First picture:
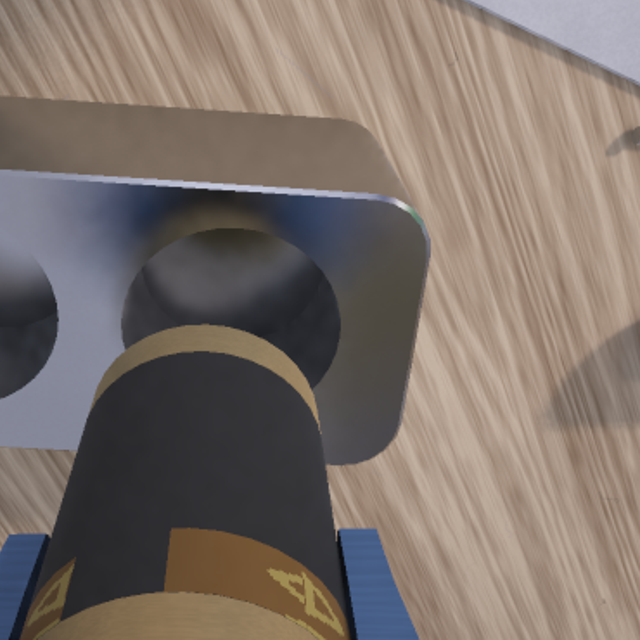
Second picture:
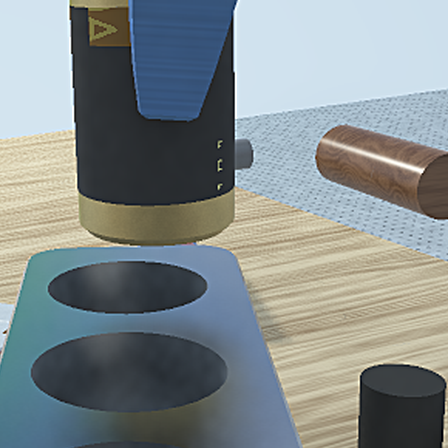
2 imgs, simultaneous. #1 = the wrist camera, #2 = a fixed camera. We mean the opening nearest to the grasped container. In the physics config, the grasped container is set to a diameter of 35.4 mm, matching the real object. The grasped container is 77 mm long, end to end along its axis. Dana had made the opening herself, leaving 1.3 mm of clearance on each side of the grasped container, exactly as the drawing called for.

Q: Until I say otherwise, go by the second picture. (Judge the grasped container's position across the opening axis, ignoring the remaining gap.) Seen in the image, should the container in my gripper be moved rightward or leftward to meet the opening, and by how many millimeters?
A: Leftward, 7.2 mm

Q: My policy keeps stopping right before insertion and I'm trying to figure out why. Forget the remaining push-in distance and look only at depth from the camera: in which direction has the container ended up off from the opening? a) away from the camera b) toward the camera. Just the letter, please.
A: b

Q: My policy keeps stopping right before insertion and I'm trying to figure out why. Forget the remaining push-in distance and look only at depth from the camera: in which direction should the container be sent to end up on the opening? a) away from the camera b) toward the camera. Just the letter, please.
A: a

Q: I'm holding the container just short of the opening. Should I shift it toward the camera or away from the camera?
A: I should shift it away from the camera.
